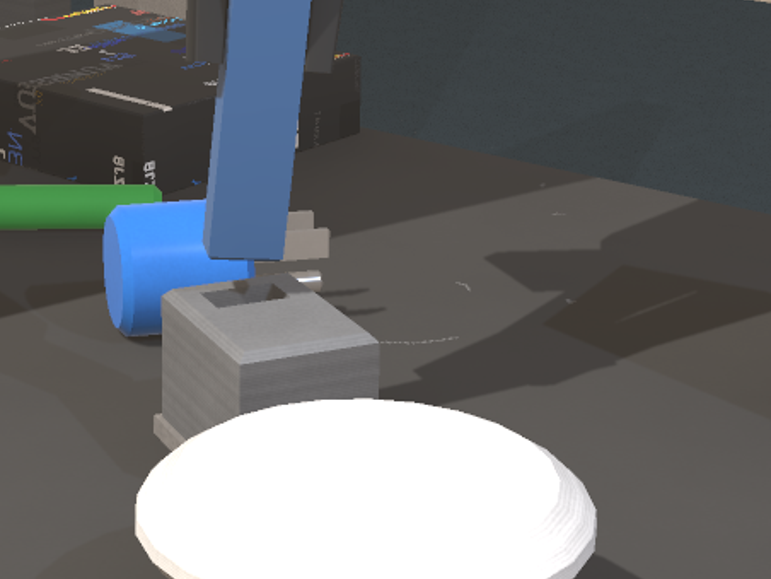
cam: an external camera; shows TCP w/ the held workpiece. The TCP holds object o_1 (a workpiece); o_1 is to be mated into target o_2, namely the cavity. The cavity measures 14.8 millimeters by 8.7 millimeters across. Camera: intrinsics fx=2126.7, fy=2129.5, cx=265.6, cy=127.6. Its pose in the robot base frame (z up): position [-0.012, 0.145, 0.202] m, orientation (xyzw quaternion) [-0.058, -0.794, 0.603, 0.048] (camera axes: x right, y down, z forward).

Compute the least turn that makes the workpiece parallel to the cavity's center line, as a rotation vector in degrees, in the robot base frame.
[2, 5, 0]
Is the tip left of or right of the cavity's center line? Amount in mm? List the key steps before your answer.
Tip at x=242, y=254, cavity at x=245, y=295
Gap along the axis ≈ 7.8 mm
Pushed straight in, it lands at x=241, y=293
Its miss has a component of 3.4 px left
Scale that way ≈ 5.35 px/mm
Offset = 3.4 / 5.35 = 0.6 mm
So: 0.6 mm left
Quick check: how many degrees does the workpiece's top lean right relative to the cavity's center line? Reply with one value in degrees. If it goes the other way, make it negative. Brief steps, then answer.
Tip at x=242, y=254
30 mm back along its center line: x=257, y=99
If it were straight, that would be at x=242, y=98
The difference has a component of 15.3 px right
At about 5.49 px/mm, that's 15.3 / 5.49 = 2.8 mm
Its top leans asin(2.8 / 30) = 5° that way, so its tip points left
So: 5
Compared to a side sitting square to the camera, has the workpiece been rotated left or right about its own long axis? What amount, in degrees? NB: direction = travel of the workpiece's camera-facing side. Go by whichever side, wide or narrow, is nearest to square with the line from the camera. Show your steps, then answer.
Across its tip, its midline runs from x=208, y=253 to x=275, y=255
Square to the camera, that would run from x=208, y=250 to x=275, y=257
So it's rolled about 11° right
So: 11° right
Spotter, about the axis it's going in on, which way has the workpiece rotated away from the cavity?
Clockwise
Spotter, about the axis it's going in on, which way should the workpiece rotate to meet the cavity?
Counterclockwise
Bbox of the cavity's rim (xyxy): [199, 282, 290, 308]
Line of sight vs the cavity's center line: 70°
